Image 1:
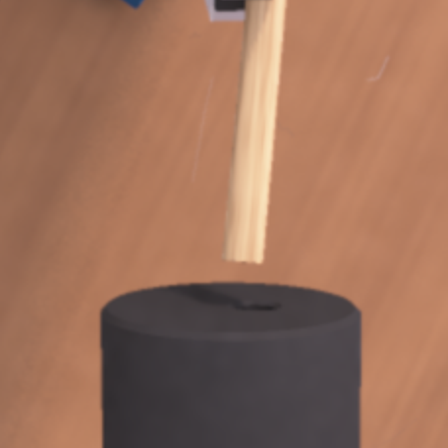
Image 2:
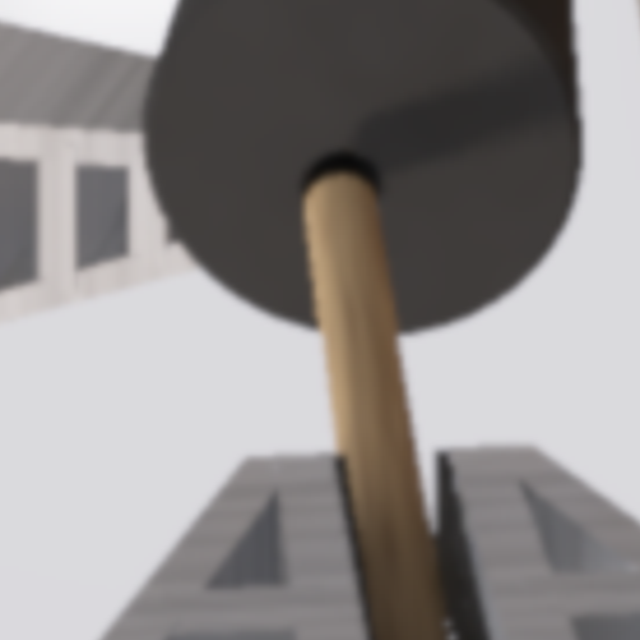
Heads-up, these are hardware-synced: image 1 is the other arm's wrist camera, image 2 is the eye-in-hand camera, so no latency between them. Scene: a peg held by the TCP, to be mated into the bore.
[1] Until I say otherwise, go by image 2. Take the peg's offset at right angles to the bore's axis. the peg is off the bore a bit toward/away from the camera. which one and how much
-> toward, 1.5 mm

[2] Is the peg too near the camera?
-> Yes

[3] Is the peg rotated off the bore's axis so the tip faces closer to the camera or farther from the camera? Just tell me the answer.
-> closer

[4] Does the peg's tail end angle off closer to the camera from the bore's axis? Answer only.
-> no

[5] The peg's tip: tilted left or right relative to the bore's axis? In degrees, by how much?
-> left, 10°
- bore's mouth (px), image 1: (255, 305)
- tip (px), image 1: (242, 261)
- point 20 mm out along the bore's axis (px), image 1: (255, 127)
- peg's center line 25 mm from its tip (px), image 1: (262, 42)
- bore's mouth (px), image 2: (344, 187)
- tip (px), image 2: (340, 205)
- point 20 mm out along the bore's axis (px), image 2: (321, 355)
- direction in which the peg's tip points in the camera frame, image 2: [-0.05, -0.41, 0.91]
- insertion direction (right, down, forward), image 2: [0.11, -0.30, 0.95]
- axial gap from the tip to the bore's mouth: 5.0 mm
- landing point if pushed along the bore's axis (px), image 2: (345, 167)
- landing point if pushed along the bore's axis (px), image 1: (242, 305)

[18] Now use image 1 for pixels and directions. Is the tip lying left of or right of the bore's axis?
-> left
